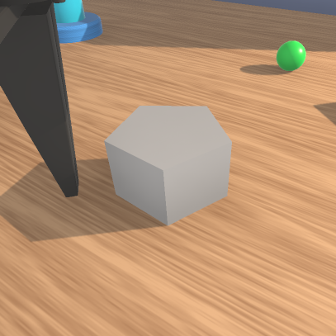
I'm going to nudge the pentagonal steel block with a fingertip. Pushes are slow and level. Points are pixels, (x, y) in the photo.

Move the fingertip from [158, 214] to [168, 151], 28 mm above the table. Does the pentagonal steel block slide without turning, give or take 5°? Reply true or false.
true

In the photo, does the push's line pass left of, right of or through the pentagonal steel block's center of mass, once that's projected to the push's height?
Through it

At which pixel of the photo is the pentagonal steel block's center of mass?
[171, 158]
